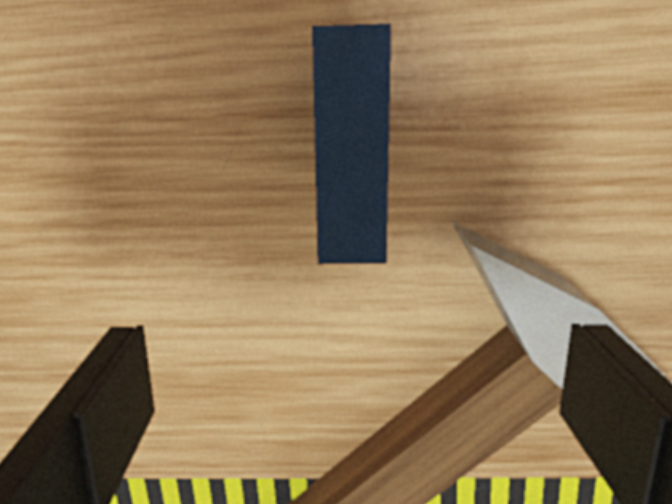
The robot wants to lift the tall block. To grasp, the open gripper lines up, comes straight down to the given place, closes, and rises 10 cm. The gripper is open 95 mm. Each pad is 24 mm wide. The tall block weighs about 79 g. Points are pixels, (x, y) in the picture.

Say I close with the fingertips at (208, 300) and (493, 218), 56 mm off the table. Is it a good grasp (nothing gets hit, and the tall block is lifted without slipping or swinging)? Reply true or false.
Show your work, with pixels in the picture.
Way in: clear.
The fingers overlap it by 27 mm from their tips.
They only catch its edge, so the first finger pushes it aside.
Answer: false
